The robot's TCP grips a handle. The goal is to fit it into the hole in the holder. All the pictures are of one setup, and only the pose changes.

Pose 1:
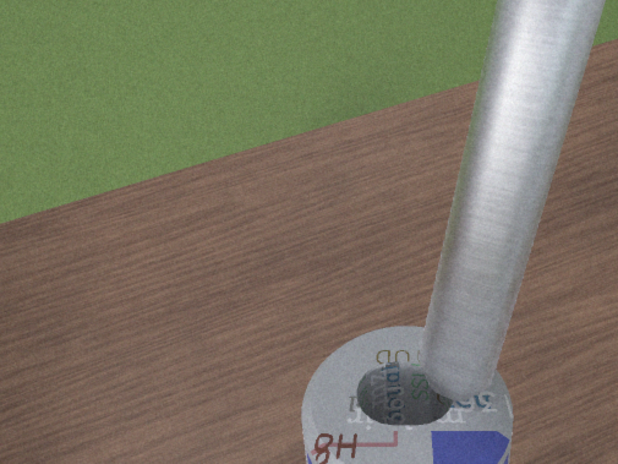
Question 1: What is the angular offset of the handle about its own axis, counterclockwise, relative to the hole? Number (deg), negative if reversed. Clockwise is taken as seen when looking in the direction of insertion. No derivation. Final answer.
-17
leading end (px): (449, 385)
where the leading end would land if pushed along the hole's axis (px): (449, 389)
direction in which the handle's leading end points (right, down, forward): [-0.16, 0.94, 0.30]

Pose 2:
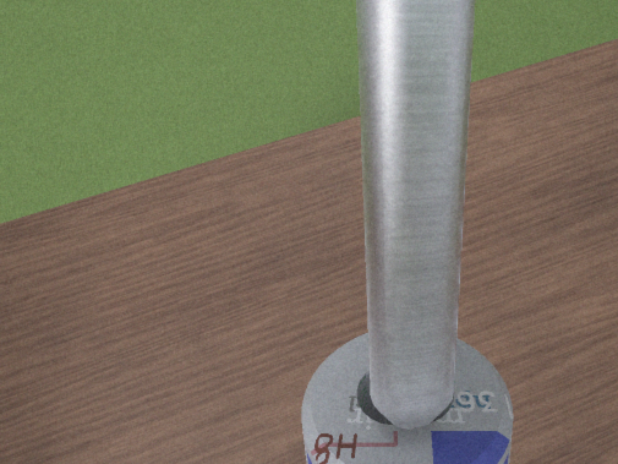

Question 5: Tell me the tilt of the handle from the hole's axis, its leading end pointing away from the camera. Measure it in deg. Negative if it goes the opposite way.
2

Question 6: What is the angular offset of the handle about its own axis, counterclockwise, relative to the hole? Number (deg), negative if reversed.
11
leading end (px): (411, 410)
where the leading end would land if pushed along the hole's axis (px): (412, 422)
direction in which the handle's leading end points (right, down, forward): [0.01, 0.94, 0.33]

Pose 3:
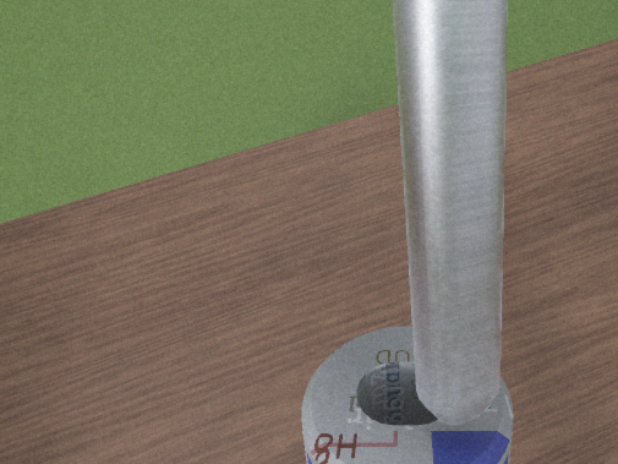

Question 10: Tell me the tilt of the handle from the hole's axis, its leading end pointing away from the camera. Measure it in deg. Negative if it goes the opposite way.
1

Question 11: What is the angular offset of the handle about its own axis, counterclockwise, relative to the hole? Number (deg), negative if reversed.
23
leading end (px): (458, 406)
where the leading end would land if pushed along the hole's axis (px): (457, 427)
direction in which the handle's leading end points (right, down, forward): [0.06, 0.95, 0.31]

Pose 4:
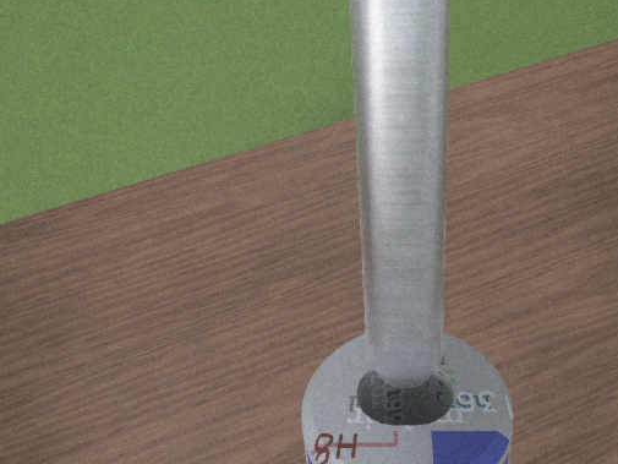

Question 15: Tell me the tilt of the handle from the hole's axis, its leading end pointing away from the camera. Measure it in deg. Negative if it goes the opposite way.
0

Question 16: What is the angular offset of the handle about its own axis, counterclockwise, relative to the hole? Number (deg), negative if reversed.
0
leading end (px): (404, 374)
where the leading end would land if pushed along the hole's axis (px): (405, 390)
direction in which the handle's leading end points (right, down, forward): [0.02, 0.95, 0.30]

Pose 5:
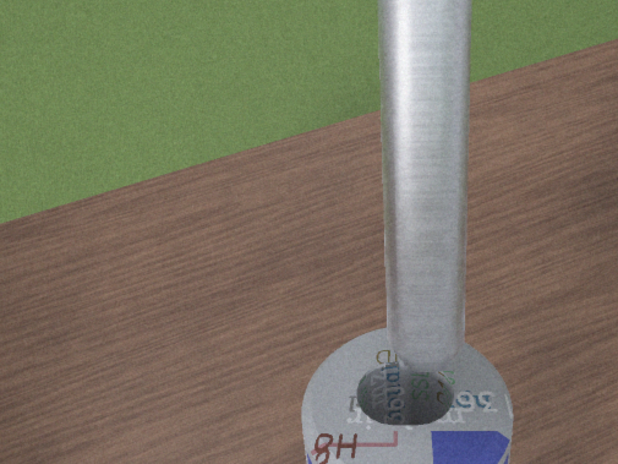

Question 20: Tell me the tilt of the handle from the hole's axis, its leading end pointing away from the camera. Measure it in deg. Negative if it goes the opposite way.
-4

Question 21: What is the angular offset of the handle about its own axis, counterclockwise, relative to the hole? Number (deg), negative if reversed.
0
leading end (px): (425, 360)
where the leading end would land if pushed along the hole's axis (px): (425, 390)
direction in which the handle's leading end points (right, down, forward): [0.02, 0.97, 0.23]

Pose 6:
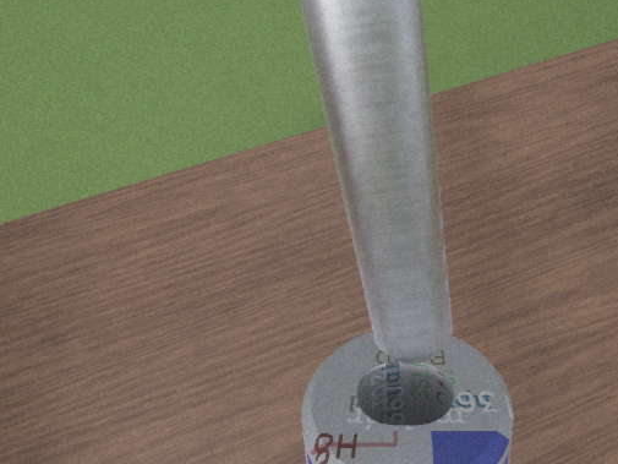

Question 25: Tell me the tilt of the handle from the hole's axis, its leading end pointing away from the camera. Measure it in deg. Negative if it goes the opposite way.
10

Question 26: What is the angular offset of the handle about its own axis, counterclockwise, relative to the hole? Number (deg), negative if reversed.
4
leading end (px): (416, 348)
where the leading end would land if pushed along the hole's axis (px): (416, 391)
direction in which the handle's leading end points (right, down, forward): [0.13, 0.88, 0.46]

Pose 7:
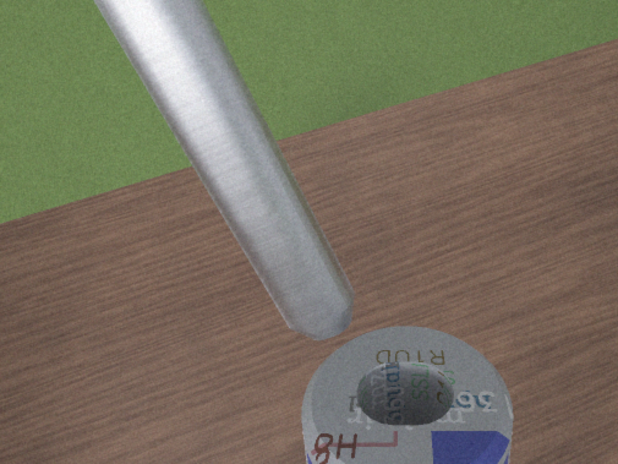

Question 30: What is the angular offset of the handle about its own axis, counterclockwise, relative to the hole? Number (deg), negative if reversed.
0
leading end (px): (332, 326)
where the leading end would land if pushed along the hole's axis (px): (335, 370)
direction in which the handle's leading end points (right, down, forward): [0.39, 0.88, 0.28]
